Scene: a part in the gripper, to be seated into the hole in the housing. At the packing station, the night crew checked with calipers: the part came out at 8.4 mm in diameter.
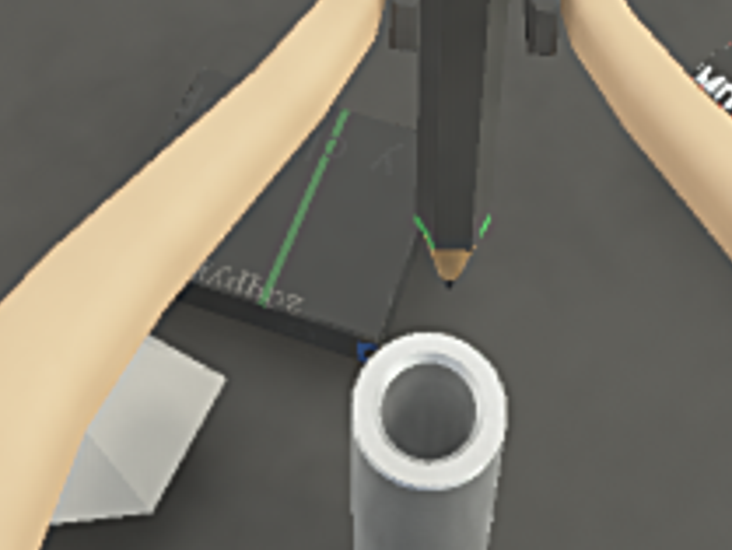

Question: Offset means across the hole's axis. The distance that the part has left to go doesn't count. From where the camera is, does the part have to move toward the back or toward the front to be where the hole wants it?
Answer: front
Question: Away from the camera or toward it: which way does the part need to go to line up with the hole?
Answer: toward
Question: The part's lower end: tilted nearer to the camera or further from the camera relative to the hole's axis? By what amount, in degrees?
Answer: nearer, 1°
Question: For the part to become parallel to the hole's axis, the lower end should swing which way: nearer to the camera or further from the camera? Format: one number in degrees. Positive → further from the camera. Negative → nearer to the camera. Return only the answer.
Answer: 1
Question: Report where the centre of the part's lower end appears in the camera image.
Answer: [448, 286]
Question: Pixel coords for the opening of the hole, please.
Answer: [428, 406]
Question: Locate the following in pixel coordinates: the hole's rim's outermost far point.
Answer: [432, 359]
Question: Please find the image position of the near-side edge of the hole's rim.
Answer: [425, 456]
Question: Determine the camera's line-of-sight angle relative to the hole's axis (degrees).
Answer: 24°
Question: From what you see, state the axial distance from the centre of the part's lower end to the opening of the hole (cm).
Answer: 2.2 cm
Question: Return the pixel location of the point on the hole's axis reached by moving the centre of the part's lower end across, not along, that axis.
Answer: [434, 325]
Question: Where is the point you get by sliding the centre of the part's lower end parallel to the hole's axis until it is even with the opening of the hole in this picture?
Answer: [442, 369]
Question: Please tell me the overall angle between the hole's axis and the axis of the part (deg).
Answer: 1°
